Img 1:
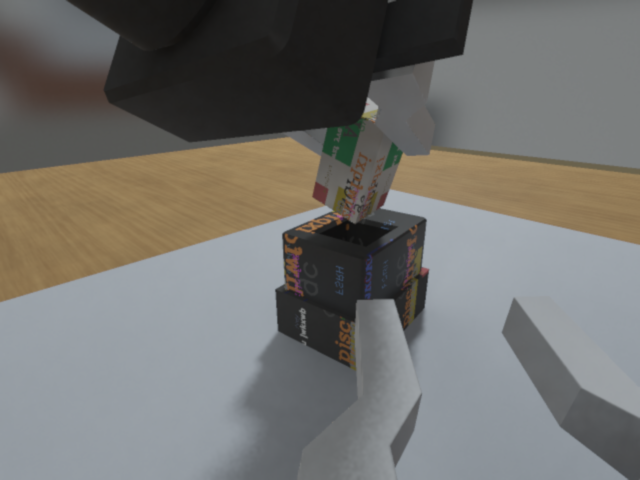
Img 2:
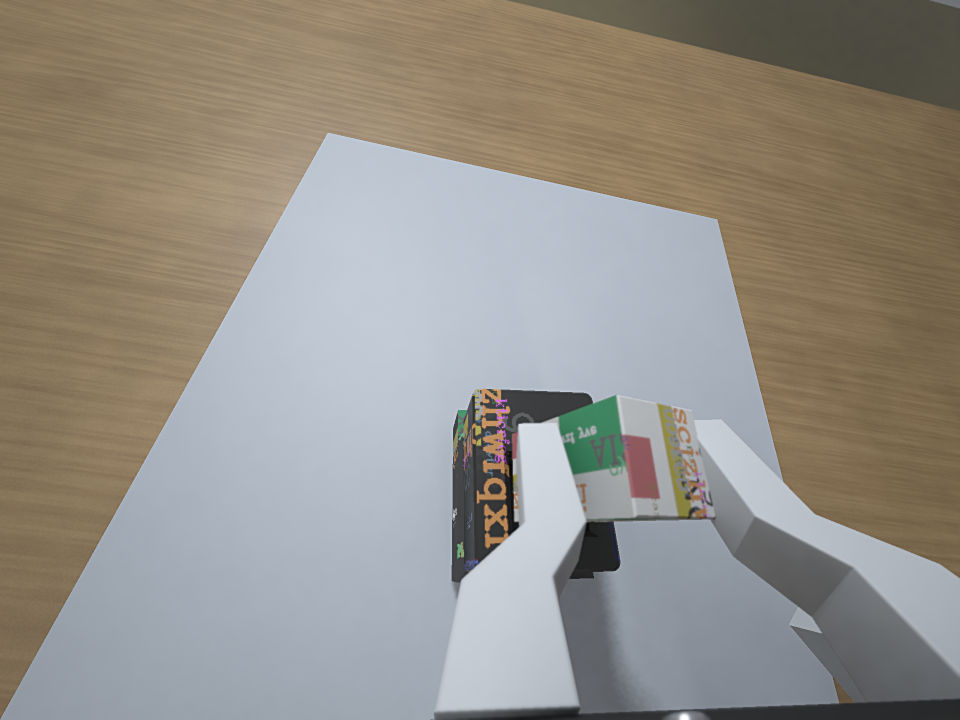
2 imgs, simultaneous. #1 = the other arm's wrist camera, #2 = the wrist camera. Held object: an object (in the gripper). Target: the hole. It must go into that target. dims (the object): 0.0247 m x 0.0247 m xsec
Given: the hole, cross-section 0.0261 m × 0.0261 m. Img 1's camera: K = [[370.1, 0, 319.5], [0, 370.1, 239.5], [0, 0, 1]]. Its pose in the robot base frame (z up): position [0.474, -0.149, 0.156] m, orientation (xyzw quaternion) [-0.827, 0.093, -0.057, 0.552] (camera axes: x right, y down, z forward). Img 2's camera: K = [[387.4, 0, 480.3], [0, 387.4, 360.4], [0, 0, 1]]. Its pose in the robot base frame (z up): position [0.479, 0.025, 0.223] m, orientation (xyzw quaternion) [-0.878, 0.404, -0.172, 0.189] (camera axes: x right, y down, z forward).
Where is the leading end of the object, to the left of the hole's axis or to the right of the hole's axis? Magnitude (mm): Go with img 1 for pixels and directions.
left, 3.4 mm
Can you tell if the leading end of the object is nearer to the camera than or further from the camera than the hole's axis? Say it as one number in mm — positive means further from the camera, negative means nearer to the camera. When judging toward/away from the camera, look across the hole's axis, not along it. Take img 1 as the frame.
3.2
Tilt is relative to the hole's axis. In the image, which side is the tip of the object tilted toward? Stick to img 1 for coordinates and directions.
Left
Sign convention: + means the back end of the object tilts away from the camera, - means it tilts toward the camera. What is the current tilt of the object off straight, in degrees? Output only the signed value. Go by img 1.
-15
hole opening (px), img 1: [355, 228]
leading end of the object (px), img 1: [348, 202]
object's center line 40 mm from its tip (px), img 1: [372, 119]
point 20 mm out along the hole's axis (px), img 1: [356, 187]
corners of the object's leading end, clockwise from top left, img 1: [313, 198], [343, 183], [382, 206], [354, 223]
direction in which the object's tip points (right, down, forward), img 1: [-0.20, 0.77, 0.61]
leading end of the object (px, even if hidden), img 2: [546, 478]
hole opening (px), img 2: [549, 488]
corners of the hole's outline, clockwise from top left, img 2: [509, 449], [580, 450], [592, 530], [513, 531]
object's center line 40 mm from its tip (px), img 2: [654, 459]
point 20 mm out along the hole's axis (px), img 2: [570, 475]
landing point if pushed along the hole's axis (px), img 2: [535, 486]
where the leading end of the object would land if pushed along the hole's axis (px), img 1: [347, 226]
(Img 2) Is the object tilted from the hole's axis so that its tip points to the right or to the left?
left
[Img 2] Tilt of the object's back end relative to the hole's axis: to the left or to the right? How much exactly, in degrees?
right, 19 degrees
